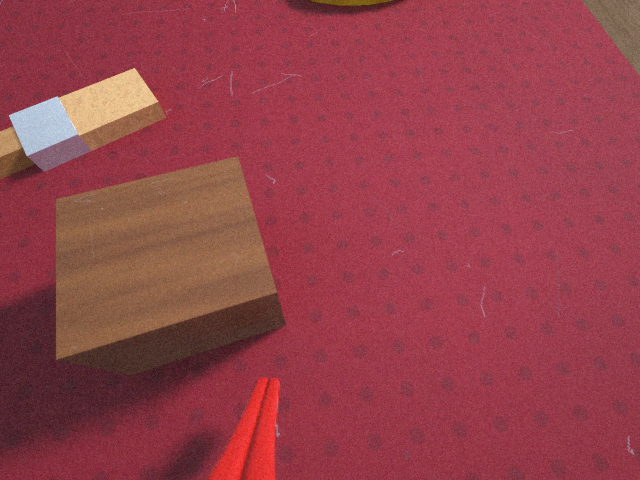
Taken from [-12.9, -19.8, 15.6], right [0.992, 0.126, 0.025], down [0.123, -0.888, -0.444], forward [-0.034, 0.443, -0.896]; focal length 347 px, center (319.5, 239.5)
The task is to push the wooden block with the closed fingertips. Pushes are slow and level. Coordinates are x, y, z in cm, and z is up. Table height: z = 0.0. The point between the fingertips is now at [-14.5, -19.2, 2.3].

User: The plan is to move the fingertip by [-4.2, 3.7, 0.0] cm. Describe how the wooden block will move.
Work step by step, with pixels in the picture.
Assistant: The push goes from [268, 386] to [184, 275].
In the picture, it goes mostly up.
The center of mass is at [183, 268].
The push's line passes through the center of mass.
Pushing up, through the center of mass, slides it with almost no turn.
Answer: It slides along with almost no turn.

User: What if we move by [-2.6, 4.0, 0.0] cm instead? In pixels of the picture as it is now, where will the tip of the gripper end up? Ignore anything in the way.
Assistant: [224, 271]
